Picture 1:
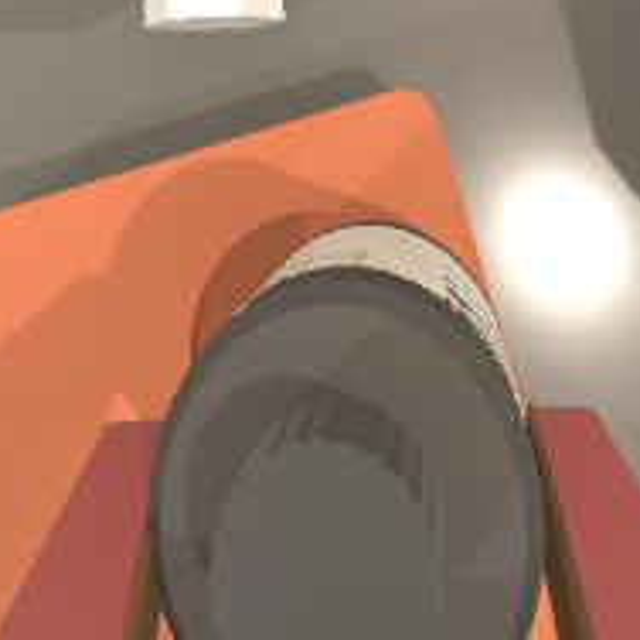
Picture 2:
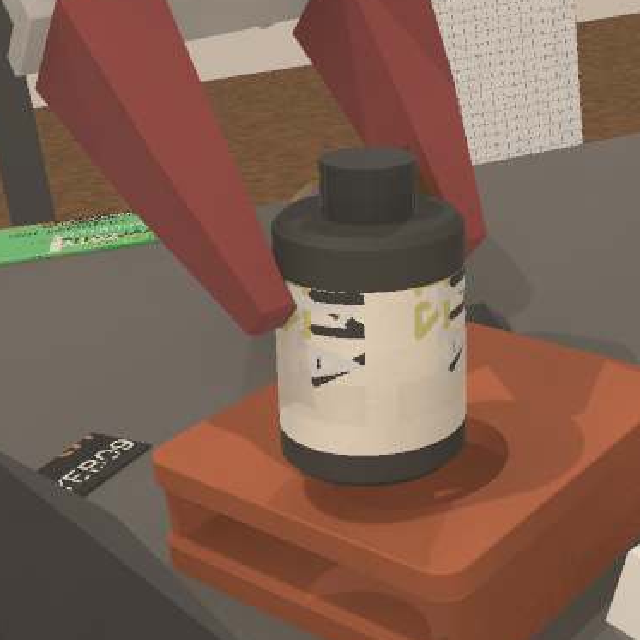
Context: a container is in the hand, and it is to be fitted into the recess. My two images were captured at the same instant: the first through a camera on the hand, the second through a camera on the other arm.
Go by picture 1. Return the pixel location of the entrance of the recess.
[312, 345]
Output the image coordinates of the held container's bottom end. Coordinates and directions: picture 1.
[377, 358]
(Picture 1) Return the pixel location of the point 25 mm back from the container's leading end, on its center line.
[364, 410]
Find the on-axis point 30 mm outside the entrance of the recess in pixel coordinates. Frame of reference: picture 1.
[305, 404]
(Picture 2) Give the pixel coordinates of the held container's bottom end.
[374, 447]
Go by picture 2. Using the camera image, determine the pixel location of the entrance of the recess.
[418, 458]
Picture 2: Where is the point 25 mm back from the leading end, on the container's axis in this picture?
[371, 344]
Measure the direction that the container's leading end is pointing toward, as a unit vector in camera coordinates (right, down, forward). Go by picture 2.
[-0.02, 0.96, 0.27]
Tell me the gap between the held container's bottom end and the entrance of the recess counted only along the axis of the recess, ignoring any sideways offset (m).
0.008
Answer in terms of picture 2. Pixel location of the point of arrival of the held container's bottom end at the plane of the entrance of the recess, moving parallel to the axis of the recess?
[378, 476]
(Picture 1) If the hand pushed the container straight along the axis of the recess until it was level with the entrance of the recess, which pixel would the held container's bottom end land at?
[375, 345]
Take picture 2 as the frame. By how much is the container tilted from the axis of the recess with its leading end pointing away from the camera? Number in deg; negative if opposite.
-3
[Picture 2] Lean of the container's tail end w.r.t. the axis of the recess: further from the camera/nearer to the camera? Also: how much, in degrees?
3° further
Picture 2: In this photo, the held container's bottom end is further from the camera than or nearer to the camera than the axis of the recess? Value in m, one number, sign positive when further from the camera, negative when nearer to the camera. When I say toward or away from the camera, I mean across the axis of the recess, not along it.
-0.005
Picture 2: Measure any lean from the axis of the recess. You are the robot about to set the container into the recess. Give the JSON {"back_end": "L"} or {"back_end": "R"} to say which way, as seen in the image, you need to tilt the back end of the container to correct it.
{"back_end": "L"}
